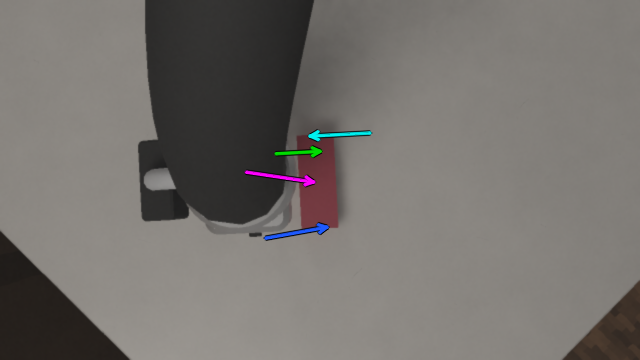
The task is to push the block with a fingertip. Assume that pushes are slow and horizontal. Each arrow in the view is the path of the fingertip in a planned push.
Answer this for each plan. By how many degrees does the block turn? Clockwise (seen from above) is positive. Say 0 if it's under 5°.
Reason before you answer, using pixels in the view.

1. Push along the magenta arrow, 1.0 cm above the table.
Center of mass: [317, 181]
Path: [246, 172] to [313, 182]
Looking along the push, its line passes 0.1 cm right of the center of mass.
That leaves almost no lever to turn it.
Answer: 0
